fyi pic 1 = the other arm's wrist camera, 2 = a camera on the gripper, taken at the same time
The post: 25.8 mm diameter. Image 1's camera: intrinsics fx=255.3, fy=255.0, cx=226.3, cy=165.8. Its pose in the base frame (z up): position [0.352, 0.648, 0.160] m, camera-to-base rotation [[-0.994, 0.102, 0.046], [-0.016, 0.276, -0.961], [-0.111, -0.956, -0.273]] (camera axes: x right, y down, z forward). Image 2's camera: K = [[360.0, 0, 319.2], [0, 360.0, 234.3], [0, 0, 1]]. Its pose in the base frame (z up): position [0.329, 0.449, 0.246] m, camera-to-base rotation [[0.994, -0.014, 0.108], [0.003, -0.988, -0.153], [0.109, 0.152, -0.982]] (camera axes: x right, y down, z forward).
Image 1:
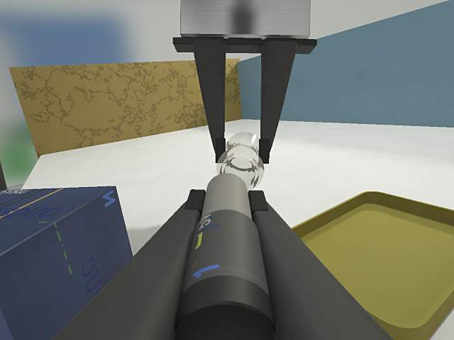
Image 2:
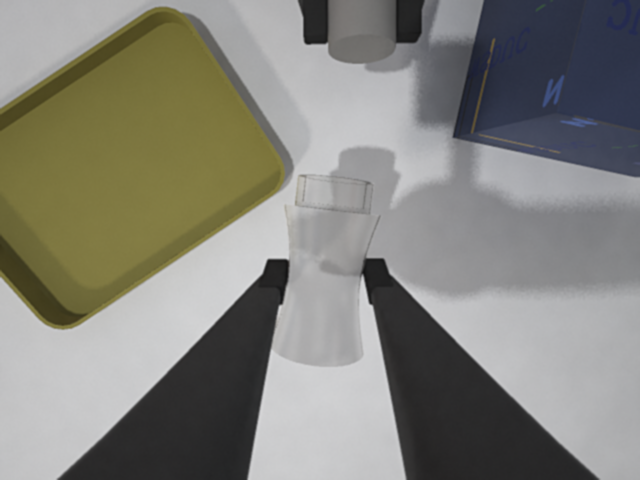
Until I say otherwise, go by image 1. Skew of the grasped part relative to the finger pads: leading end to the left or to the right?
left
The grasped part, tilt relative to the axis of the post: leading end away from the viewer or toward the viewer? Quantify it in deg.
0.9° toward
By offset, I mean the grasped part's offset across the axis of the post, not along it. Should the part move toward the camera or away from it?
toward
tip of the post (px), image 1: x=226, y=191
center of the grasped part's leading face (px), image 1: x=238, y=175
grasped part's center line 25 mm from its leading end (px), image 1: x=241, y=165
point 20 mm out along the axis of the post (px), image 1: x=227, y=179
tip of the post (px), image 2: x=361, y=50
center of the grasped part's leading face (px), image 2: x=336, y=179
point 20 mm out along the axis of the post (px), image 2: x=361, y=103
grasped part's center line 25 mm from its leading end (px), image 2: x=329, y=238
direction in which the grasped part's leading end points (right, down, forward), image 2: [0.12, -0.99, -0.08]
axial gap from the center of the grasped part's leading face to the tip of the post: 49 mm
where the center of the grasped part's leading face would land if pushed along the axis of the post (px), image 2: x=335, y=60
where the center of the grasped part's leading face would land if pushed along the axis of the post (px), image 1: x=241, y=205
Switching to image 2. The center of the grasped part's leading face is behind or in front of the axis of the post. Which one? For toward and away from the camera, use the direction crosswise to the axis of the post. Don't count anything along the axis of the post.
behind
